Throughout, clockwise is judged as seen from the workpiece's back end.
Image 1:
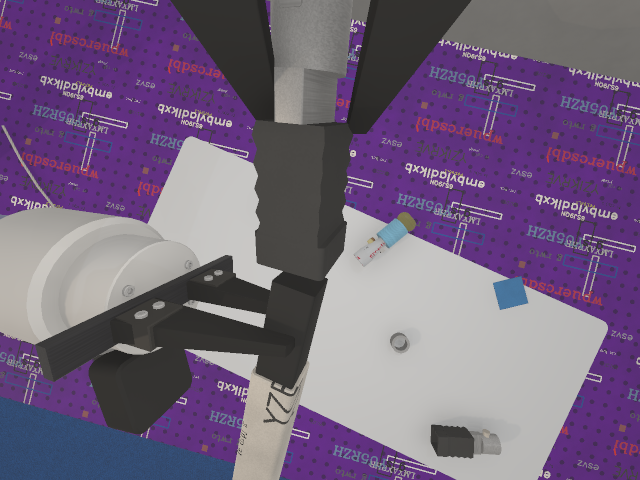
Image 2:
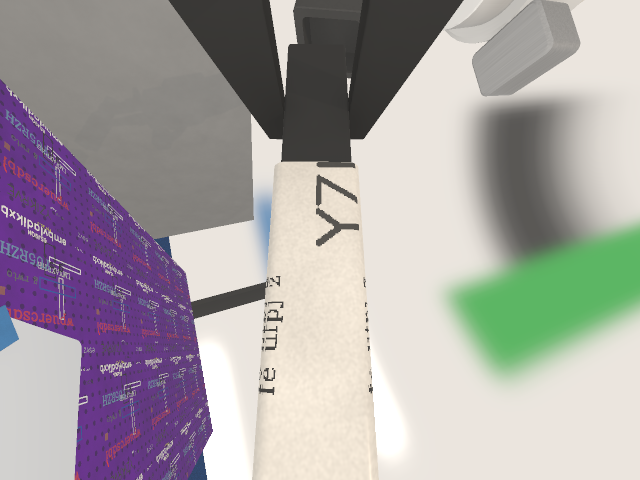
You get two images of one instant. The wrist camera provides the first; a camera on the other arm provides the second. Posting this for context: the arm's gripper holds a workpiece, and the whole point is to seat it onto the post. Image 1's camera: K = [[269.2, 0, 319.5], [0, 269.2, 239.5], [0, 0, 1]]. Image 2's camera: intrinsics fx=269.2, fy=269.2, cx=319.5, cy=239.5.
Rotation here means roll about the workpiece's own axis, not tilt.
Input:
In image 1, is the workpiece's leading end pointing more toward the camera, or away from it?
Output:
Away

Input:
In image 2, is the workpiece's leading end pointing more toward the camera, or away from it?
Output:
Toward

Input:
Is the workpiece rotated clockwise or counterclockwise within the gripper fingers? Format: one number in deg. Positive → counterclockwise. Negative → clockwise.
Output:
-23
